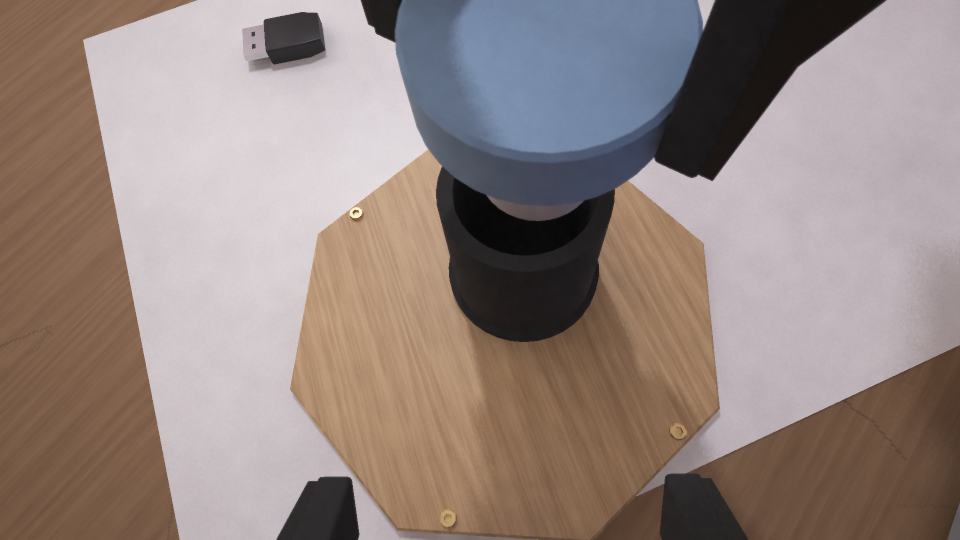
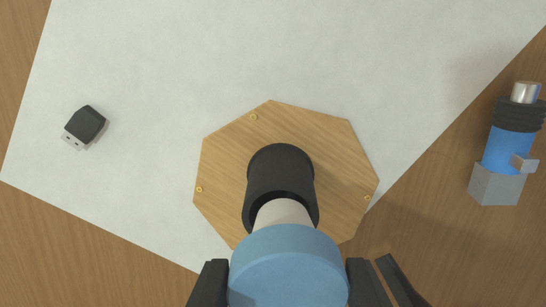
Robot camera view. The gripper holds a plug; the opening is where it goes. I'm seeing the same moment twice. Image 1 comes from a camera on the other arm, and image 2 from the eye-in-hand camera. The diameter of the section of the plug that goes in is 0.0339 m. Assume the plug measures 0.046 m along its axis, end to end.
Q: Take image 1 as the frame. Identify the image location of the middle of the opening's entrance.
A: [524, 189]

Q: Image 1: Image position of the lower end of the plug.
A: [536, 166]

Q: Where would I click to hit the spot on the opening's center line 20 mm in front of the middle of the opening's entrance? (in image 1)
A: [525, 139]

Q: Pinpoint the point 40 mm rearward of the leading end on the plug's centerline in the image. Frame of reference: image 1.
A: [545, 47]

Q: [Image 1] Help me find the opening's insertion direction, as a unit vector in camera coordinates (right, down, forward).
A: [0.06, 0.39, 0.92]

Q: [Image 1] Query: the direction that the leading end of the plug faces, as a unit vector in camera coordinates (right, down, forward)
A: [0.06, 0.32, 0.95]

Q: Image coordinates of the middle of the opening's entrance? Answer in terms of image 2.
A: [280, 217]

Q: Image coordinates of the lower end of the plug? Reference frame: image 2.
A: [282, 219]

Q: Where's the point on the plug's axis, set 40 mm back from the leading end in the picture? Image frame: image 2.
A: [287, 285]

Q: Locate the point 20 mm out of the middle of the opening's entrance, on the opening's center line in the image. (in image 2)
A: [280, 242]

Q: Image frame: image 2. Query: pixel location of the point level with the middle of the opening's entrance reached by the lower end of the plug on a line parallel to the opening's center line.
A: [282, 212]

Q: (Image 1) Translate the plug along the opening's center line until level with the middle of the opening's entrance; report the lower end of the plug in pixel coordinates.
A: [536, 181]

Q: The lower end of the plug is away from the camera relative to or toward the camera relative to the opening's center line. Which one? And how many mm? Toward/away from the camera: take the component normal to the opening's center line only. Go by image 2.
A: Toward, 3.4 mm

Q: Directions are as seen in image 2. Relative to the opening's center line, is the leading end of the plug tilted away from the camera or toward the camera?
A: Toward

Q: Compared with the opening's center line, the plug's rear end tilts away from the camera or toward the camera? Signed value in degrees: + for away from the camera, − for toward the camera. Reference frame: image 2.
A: 4
